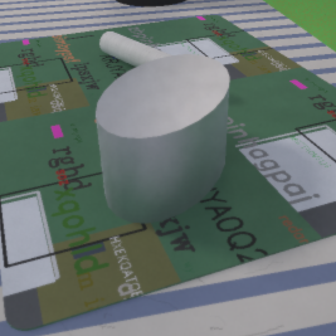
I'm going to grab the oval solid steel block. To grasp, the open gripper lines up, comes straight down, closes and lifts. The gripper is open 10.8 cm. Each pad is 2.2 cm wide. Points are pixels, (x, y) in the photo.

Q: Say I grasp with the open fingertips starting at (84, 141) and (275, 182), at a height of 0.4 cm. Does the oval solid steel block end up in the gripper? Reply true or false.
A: true
